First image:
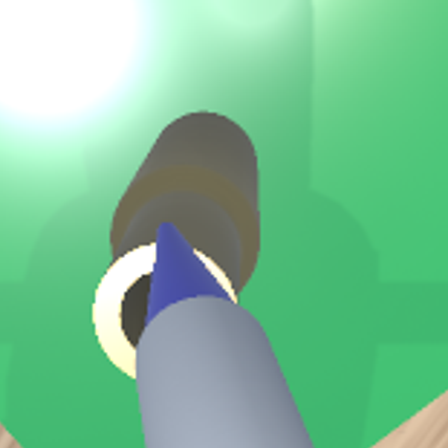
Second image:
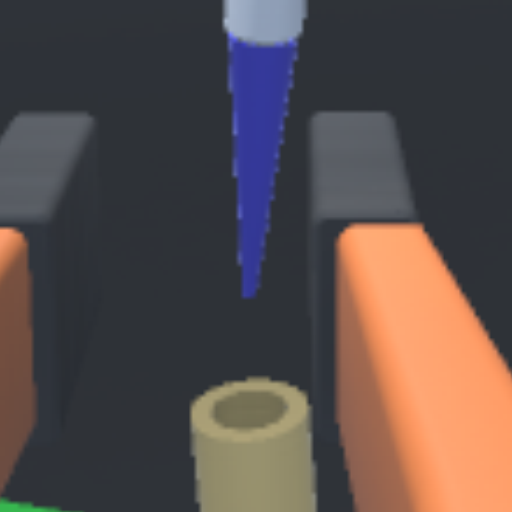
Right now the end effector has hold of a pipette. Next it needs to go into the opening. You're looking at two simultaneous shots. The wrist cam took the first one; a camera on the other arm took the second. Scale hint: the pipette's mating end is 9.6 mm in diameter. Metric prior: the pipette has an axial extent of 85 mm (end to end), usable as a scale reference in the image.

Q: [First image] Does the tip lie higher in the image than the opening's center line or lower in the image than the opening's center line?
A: higher
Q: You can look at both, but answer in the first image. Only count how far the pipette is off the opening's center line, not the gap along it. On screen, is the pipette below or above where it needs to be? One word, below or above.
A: above
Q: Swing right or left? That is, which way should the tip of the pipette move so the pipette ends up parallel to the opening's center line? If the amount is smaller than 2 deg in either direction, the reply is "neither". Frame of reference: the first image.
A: right
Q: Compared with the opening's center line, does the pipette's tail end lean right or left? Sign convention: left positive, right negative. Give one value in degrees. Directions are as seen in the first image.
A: -7
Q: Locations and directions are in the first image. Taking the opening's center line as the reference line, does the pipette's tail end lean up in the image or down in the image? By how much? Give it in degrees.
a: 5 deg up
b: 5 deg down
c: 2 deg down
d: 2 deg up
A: b
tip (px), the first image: (167, 231)
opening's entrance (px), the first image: (165, 316)
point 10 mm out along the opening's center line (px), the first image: (160, 336)
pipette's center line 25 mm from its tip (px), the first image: (186, 300)
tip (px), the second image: (249, 294)
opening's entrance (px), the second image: (249, 409)
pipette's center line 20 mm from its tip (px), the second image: (255, 171)
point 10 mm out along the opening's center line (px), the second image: (243, 346)
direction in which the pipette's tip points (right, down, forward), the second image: [-0.06, 0.93, 0.37]
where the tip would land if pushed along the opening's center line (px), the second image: (255, 368)
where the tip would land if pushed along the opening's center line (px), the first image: (173, 213)
